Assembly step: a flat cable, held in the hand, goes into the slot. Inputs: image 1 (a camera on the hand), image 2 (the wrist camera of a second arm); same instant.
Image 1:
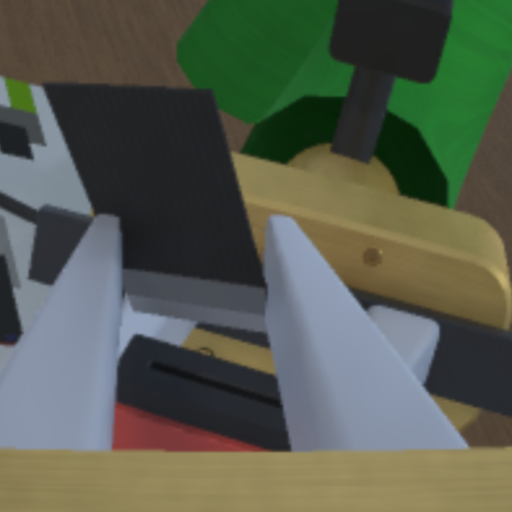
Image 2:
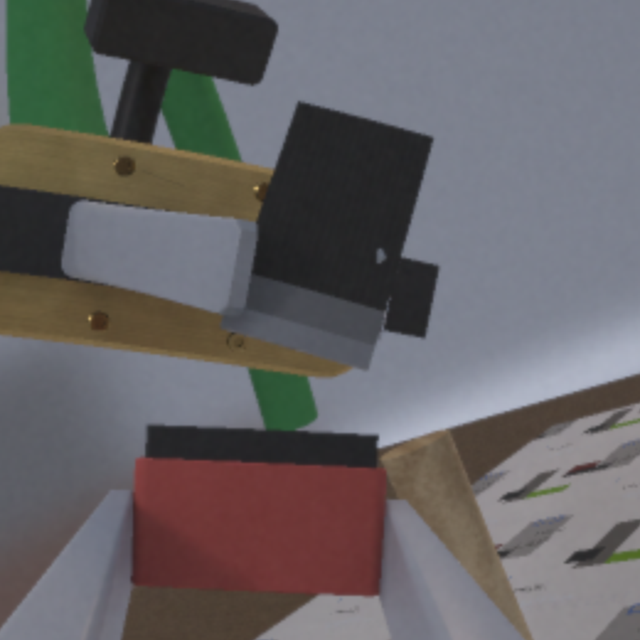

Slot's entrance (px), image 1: (222, 385)
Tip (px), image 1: (203, 319)
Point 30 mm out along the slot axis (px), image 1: (247, 232)
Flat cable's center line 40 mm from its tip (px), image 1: (133, 114)
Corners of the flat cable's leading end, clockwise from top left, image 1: (135, 305), (278, 328), (276, 334), (133, 311)
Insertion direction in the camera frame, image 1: [-0.05, 0.80, 0.60]
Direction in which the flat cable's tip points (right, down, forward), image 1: [0.28, 0.69, 0.67]
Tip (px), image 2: (293, 348)
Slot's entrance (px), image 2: (262, 429)
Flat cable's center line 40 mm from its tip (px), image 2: (359, 140)
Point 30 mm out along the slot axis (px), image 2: (269, 237)
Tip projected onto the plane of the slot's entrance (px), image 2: (290, 431)
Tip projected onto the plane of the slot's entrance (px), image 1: (194, 381)

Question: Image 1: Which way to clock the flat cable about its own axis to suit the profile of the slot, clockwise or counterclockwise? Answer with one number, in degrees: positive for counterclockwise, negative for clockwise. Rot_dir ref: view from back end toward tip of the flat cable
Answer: 4

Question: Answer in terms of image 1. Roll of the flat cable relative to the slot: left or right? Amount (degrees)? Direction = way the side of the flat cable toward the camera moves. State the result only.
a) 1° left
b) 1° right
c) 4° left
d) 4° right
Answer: c

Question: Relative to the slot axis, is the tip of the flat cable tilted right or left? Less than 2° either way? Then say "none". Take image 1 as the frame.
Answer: Right

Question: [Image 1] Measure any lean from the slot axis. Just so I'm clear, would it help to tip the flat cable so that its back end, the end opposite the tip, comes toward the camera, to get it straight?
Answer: No

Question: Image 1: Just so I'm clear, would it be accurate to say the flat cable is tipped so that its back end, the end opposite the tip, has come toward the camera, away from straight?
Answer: Yes

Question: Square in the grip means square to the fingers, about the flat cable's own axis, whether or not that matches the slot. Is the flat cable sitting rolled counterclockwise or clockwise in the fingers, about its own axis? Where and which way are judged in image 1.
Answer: Clockwise
